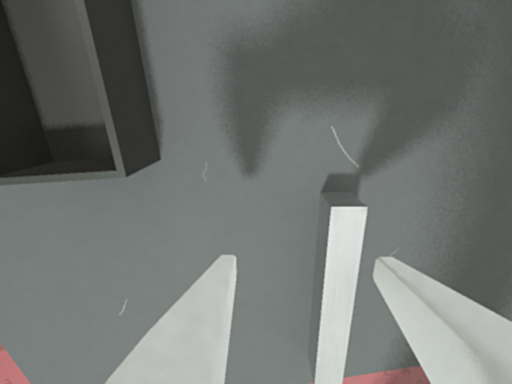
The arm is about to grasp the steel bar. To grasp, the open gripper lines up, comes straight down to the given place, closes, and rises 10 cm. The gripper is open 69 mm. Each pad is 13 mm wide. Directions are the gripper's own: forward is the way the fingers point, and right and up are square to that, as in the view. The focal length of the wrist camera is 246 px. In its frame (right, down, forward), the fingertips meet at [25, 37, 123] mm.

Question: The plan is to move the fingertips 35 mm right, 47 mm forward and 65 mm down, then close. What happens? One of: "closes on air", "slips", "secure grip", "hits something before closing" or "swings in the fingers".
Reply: secure grip

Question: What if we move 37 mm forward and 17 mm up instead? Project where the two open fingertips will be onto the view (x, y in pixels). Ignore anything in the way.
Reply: [240, 207] and [352, 208]

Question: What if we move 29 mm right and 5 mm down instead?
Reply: [292, 275] and [429, 276]
